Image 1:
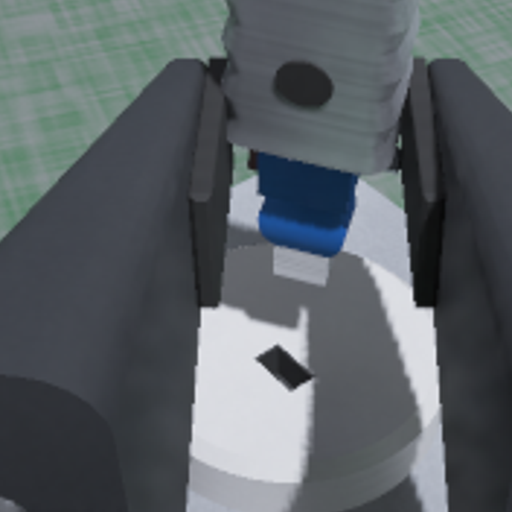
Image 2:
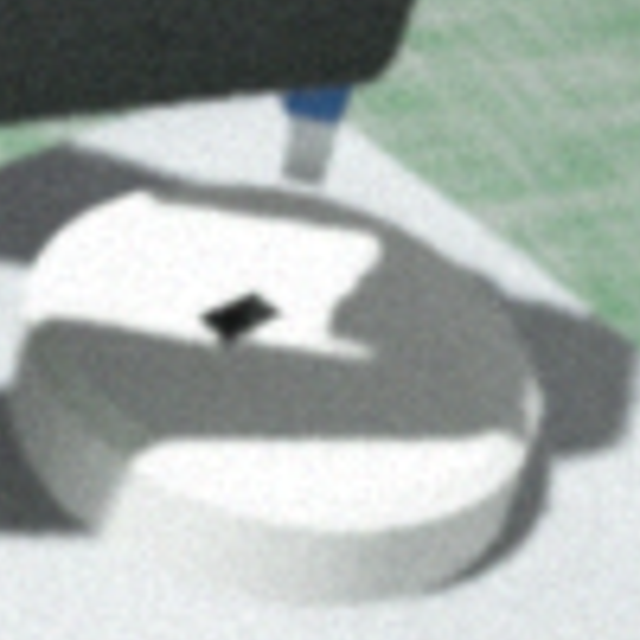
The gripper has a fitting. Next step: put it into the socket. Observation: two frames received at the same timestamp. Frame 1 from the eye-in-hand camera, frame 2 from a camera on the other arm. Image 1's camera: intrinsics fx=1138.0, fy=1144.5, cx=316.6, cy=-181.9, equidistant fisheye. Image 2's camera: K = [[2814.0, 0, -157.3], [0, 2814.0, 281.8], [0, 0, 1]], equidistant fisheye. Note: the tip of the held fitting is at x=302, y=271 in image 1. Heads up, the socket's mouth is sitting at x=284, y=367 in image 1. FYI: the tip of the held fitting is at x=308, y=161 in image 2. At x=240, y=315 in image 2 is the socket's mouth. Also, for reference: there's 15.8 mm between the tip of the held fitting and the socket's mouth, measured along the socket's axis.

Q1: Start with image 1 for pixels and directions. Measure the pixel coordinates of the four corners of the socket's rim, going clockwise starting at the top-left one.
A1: x=256, y=358, x=277, y=345, x=312, y=376, x=290, y=390

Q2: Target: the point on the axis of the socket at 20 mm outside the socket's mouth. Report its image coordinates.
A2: x=288, y=254

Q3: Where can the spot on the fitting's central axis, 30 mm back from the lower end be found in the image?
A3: x=318, y=76

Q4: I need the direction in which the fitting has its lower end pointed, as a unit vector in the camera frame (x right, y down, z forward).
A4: [-0.06, 0.87, 0.48]

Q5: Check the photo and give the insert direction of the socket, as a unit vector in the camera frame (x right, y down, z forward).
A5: [-0.04, 0.92, 0.40]

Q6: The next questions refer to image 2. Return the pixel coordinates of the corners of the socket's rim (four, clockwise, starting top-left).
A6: x=194, y=315, x=255, y=290, x=285, y=314, x=224, y=341

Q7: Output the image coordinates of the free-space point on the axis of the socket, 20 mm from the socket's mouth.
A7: x=299, y=96

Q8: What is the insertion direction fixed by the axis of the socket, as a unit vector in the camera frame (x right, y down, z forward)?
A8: [-0.13, 0.78, 0.61]

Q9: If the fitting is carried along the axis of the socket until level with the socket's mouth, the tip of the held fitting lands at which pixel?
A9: x=261, y=331

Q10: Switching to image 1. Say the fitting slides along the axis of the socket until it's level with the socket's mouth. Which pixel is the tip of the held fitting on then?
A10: x=298, y=358

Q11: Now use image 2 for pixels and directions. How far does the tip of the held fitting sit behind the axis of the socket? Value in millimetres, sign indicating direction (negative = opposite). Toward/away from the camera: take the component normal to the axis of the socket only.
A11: -1.3

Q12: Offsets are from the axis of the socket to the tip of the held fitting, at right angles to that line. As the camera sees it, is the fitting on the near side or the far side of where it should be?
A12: the near side

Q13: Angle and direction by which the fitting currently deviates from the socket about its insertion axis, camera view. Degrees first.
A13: 34° counterclockwise

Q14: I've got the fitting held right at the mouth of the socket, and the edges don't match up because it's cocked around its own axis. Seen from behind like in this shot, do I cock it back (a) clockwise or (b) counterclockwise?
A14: a

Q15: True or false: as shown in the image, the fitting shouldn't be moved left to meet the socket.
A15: False

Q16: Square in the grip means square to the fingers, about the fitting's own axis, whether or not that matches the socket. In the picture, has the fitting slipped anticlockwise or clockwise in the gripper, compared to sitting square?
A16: clockwise

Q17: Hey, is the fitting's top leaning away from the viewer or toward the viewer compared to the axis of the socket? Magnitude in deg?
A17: Toward, 2°
